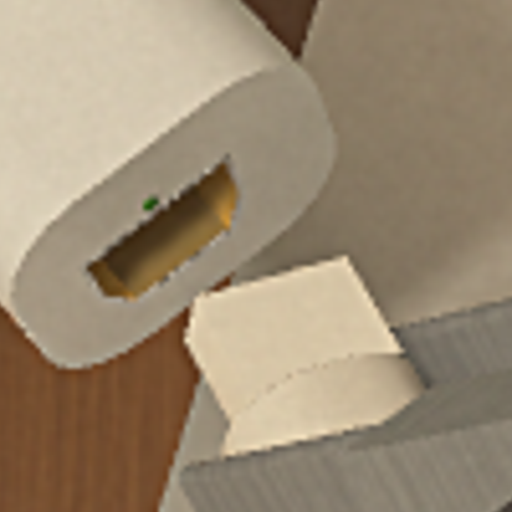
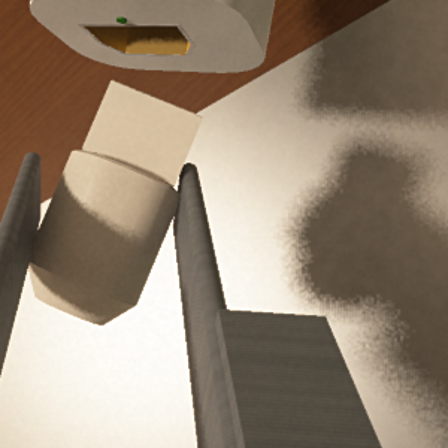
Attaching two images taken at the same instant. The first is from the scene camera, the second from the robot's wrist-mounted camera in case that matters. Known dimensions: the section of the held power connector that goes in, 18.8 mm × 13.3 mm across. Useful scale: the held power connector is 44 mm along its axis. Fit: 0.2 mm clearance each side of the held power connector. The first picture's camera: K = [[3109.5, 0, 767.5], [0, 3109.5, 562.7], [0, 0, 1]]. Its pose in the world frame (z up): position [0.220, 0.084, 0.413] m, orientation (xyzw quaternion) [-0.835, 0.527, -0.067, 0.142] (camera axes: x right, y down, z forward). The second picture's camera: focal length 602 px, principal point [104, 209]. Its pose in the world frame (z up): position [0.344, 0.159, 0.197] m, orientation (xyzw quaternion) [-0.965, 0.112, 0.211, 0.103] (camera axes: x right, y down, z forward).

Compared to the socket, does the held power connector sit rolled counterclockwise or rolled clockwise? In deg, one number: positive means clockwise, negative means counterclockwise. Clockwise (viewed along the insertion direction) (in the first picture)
24.9
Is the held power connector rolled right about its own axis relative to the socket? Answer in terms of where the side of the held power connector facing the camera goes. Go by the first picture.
yes
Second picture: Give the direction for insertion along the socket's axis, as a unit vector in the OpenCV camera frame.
[0.20, -0.98, 0.07]
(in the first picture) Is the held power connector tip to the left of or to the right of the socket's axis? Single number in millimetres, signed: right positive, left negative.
2
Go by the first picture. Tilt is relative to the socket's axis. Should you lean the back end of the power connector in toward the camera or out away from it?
away
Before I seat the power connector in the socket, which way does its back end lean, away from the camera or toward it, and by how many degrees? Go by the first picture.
Toward the camera, by 5.9 degrees.
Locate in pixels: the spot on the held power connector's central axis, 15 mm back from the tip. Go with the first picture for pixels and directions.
[319, 413]
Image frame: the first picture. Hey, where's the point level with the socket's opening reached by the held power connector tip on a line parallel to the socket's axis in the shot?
[200, 242]
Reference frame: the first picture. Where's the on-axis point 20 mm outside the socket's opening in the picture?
[277, 362]
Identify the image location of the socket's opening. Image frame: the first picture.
[169, 238]
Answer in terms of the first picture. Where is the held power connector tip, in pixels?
[261, 311]
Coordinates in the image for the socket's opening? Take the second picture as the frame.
[142, 40]
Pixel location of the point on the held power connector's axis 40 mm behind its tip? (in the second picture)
[76, 292]
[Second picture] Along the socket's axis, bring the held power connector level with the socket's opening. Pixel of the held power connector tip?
[165, 51]
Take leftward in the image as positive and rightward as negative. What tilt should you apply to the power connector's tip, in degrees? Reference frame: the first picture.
10.0°
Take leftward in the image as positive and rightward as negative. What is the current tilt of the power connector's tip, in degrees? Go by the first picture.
-10.0°
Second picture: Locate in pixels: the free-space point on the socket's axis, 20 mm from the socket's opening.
[122, 140]
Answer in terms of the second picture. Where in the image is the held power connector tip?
[155, 106]
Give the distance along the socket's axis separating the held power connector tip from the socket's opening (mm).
11 mm
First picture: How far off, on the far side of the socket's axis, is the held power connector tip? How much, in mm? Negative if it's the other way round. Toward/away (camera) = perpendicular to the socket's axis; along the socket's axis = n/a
6
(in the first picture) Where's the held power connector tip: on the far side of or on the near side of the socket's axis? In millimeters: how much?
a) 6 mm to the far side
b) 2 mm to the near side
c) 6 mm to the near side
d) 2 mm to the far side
a
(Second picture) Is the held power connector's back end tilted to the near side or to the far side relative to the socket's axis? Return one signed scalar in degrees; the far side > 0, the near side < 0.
0.2
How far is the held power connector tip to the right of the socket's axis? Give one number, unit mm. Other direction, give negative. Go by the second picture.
5
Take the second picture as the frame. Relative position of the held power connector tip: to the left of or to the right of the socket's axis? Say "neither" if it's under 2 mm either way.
right
